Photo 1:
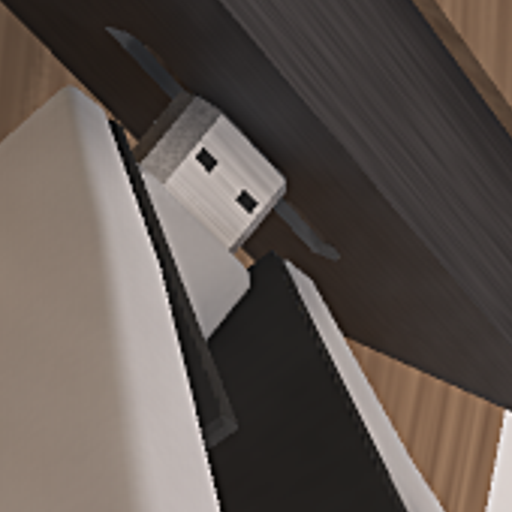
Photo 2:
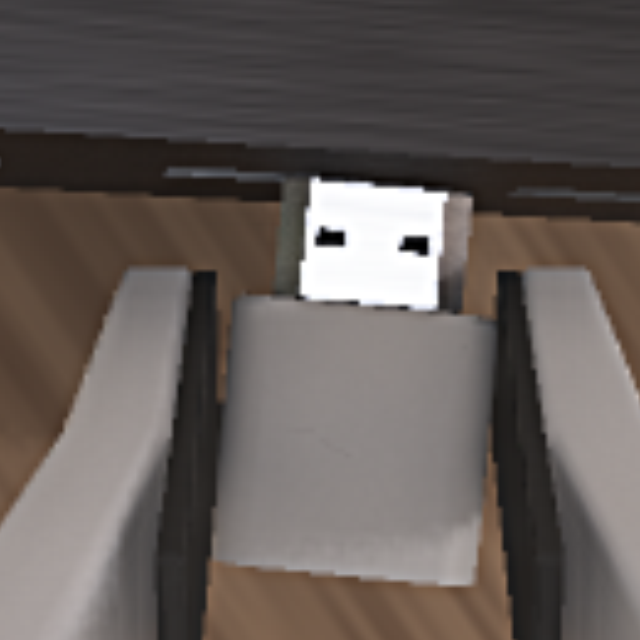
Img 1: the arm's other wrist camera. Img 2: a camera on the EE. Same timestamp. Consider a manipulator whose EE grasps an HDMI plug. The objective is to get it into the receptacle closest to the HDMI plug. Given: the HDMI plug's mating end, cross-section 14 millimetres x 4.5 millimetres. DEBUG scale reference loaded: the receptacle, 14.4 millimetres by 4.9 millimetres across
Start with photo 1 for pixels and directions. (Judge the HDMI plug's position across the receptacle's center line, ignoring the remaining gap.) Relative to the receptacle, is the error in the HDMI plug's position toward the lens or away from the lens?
Away from the lens
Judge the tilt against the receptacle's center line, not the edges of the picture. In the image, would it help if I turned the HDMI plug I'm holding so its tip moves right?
No
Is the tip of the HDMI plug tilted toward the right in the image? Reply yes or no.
yes
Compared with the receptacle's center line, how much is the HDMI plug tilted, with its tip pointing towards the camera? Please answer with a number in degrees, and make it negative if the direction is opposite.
1
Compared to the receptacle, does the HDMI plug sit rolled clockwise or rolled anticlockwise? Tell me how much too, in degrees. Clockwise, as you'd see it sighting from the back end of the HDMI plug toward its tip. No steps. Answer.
11° anticlockwise
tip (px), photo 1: (241, 141)
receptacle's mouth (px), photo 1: (164, 76)
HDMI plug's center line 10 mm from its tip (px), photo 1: (173, 222)
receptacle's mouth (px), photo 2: (262, 176)
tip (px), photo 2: (378, 184)
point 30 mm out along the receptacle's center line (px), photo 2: (246, 577)
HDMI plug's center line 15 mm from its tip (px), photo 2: (359, 386)
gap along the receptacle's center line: 0.7 mm
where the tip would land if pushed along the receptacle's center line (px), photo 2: (378, 175)
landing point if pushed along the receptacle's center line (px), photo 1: (245, 135)
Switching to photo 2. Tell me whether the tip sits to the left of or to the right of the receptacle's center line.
right
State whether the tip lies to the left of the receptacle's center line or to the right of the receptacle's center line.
right
